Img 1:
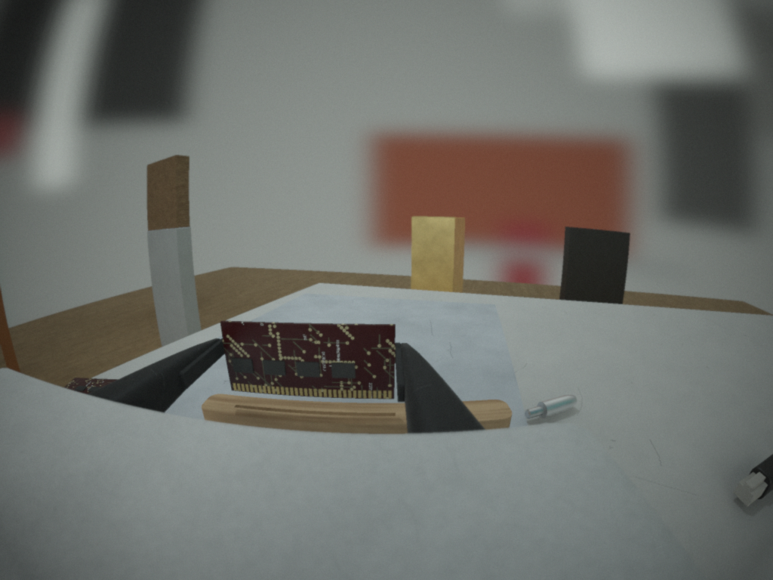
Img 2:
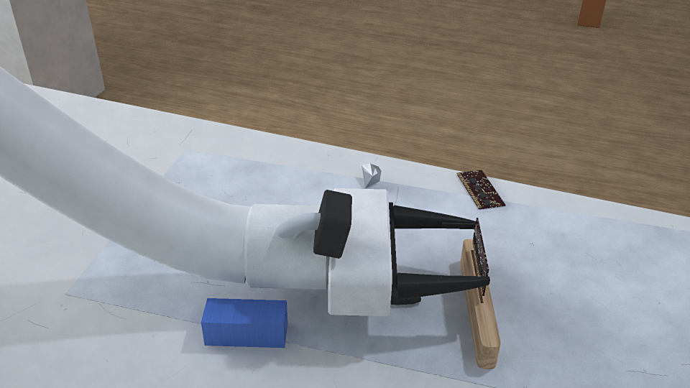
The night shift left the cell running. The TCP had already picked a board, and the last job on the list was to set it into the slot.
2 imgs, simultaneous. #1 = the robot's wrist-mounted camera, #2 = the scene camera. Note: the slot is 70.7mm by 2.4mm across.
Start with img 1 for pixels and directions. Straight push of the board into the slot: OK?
Yes. It's lined up and straight, so push it straight in.
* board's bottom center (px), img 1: [308, 396]
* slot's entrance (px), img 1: [311, 412]
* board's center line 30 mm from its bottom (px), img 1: [302, 327]
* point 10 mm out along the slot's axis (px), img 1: [308, 392]
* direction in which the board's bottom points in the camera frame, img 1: [0.00, 0.97, 0.22]
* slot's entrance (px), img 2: [476, 275]
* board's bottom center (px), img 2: [478, 268]
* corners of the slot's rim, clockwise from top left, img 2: [470, 250], [473, 250], [483, 302], [480, 302]
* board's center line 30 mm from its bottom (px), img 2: [482, 243]
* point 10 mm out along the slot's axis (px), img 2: [478, 267]
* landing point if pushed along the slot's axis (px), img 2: [476, 275]
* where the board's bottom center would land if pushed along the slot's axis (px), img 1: [310, 412]
